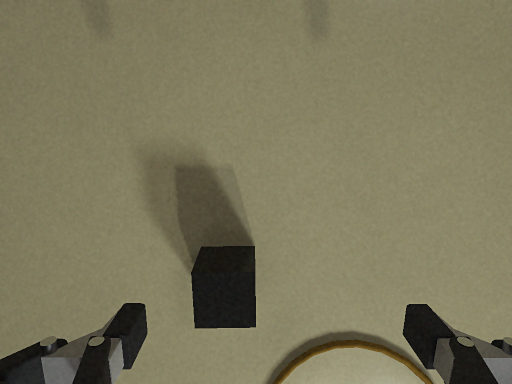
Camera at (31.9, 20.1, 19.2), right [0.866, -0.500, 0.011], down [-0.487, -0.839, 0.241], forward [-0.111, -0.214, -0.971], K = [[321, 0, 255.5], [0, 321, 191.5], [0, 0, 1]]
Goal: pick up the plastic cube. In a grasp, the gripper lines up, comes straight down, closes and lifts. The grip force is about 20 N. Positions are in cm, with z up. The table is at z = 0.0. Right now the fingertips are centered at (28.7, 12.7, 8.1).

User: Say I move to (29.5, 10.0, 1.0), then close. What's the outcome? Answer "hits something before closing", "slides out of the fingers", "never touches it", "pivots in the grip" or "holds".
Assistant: hits something before closing

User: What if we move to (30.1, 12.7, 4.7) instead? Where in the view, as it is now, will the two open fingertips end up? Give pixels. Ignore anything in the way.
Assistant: (193, 263) and (399, 264)

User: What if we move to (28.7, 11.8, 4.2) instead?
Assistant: (181, 286) and (377, 286)

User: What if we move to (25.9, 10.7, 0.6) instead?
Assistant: (166, 289) and (324, 289)

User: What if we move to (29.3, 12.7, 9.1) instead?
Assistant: (152, 329) and (432, 329)

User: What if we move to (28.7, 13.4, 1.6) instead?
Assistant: (175, 241) and (349, 242)

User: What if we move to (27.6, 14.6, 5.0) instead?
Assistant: (126, 259) and (338, 260)

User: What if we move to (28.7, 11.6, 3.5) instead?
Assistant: (186, 281) and (373, 282)

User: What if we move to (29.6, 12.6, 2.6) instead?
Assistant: (193, 252) and (374, 253)
